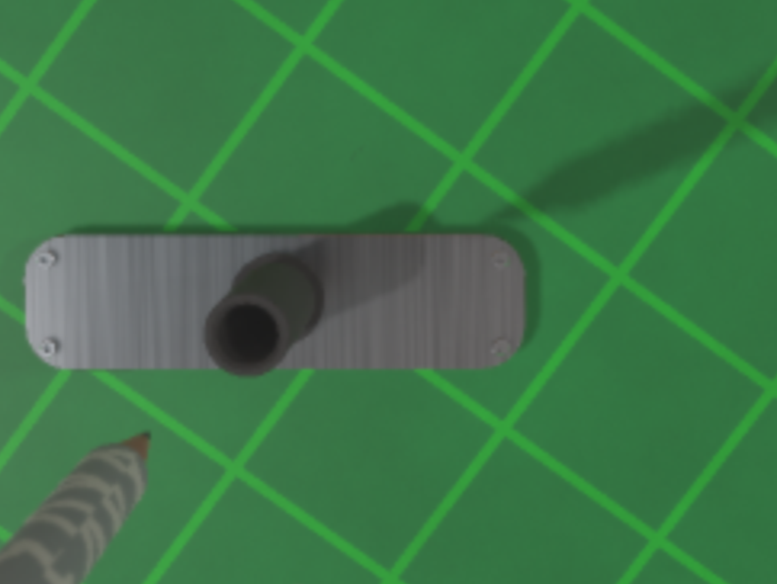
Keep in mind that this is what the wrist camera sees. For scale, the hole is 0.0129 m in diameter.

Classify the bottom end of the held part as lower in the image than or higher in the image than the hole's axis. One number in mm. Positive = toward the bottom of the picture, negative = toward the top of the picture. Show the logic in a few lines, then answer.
Leading end at [147, 434], hole at [246, 335]
Gap along the axis ≈ 37.1 mm
Pushed straight in, it lands at [197, 377]
Its miss has a component of 41.7 px toward the bottom of the picture
Scale that way ≈ 4.72 px/mm
Offset = 41.7 / 4.72 = 8.8 mm
Answer: +8.8
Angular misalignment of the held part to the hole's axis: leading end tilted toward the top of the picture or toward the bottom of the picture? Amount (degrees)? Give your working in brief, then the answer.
Leading end at [147, 434]
50 mm back along its center line: [68, 532]
If it were straight, that would be at [47, 546]
The difference has a component of 13.4 px toward the top of the picture
At about 6.85 px/mm, that's 13.4 / 6.85 = 2.0 mm
Its tail end leans asin(2.0 / 50) = 2° that way, so its leading end points toward the bottom of the picture
Answer: Down, 2°
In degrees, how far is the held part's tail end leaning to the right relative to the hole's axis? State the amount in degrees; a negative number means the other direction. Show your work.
Leading end at [147, 434]
50 mm back along its center line: [68, 532]
If it were straight, that would be at [47, 546]
The difference has a component of 20.9 px to the right
At about 7.07 px/mm, that's 20.9 / 7.07 = 3.0 mm
Its tail end leans asin(3.0 / 50) = 3° that way, so its leading end points to the left
Answer: +3
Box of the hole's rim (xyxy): [215, 305, 277, 365]
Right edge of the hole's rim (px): [277, 335]
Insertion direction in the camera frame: [-0.01, -0.08, 1.00]
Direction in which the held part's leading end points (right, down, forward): [-0.07, -0.04, 1.00]
